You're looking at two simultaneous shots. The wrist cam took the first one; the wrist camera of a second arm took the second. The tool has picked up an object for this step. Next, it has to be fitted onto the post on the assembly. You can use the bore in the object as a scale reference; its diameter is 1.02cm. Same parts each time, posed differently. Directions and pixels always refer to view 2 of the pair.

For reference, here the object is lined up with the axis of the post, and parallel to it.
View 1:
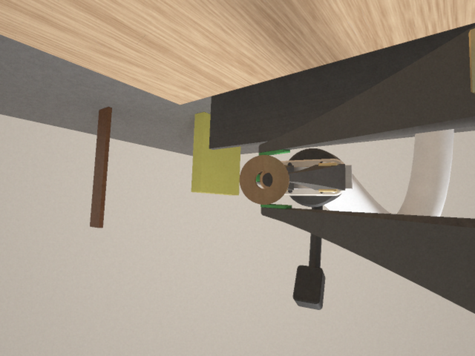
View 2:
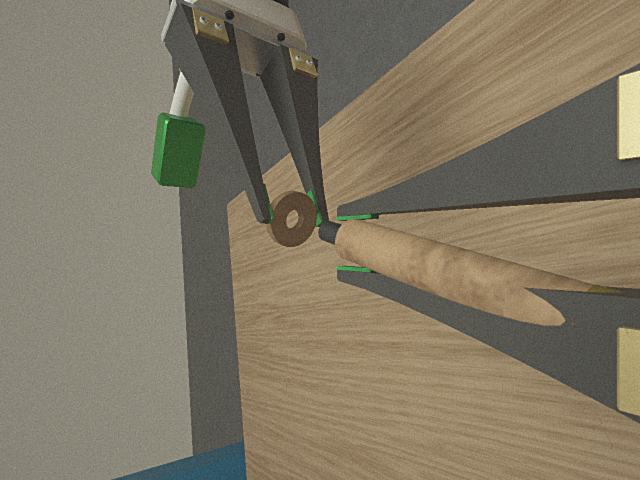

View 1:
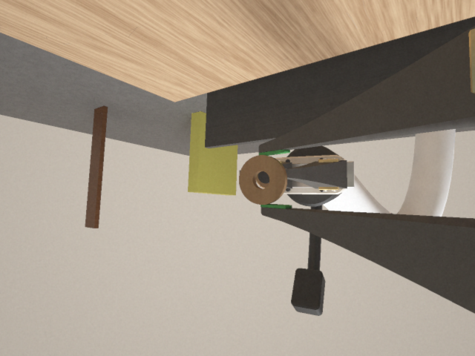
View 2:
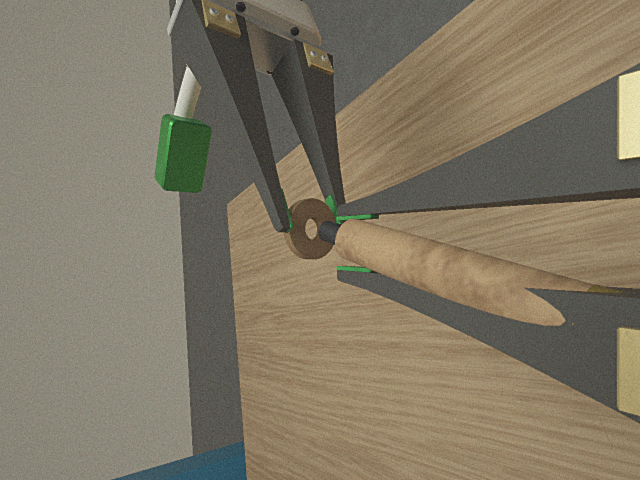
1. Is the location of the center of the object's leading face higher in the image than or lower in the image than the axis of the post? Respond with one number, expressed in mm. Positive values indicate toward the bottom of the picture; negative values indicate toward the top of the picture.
0.9

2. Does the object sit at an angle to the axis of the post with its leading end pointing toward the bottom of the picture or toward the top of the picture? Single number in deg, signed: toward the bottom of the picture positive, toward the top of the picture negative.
-15

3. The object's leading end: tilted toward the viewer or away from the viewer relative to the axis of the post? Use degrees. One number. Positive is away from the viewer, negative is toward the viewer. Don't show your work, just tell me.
-4

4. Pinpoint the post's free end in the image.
(326, 230)

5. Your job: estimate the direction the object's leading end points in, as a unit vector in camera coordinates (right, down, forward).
[0.62, -0.03, -0.78]
